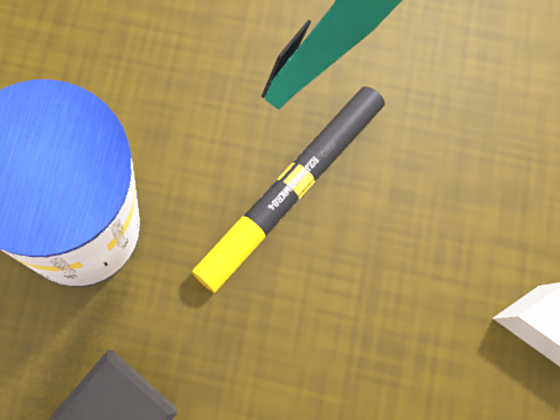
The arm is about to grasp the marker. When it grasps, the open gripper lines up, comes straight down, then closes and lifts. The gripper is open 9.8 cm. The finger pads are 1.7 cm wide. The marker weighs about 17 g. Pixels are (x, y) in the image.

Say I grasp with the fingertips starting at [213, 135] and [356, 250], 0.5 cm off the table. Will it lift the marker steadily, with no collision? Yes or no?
Yes
